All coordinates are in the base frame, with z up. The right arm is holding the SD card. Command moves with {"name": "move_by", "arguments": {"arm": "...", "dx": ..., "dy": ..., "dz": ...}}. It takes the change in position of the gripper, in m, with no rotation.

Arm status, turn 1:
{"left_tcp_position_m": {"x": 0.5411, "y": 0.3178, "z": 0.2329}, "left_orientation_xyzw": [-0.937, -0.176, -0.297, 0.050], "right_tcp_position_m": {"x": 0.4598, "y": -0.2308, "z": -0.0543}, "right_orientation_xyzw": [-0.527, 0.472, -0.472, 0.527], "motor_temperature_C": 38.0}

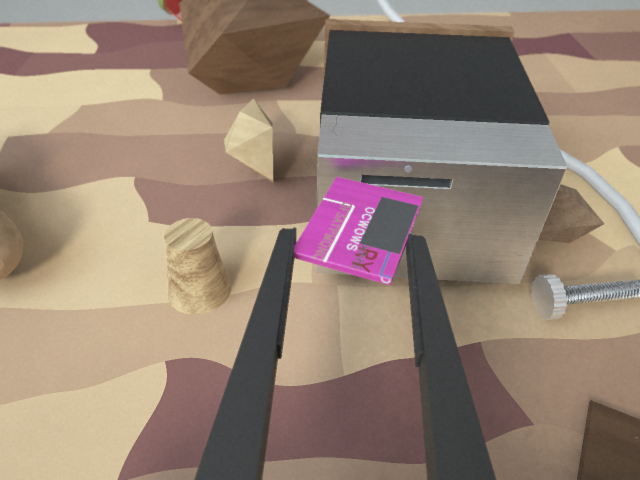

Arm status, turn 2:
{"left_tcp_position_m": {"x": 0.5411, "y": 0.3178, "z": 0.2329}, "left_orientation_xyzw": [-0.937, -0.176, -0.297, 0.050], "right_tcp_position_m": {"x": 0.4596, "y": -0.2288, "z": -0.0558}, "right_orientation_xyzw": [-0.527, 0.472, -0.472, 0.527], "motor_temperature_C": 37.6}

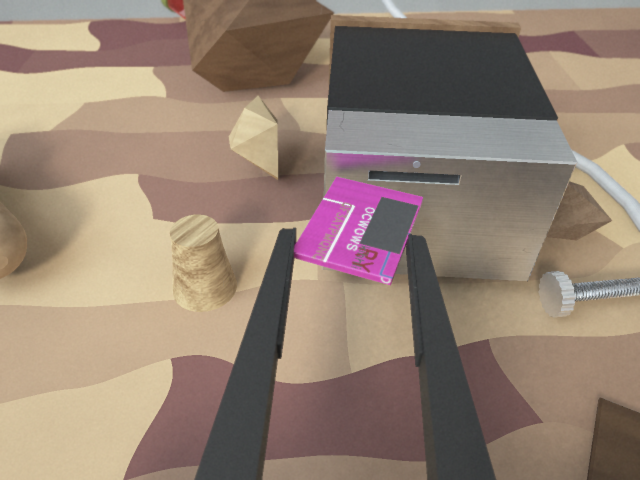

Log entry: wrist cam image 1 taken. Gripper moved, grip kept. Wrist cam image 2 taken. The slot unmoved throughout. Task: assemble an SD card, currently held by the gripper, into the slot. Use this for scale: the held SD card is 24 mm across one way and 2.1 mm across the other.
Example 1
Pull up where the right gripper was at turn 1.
{"x": 0.4598, "y": -0.2308, "z": -0.0543}
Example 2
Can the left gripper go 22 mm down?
{"name": "move_by", "arguments": {"arm": "left", "dx": 0.0000, "dy": 0.0000, "dz": -0.0220}}
